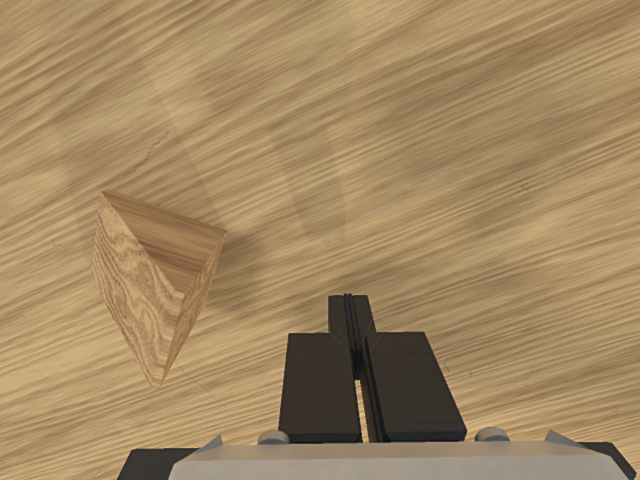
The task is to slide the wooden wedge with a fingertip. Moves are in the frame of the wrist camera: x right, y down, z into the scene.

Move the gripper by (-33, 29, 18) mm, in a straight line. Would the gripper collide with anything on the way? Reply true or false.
false
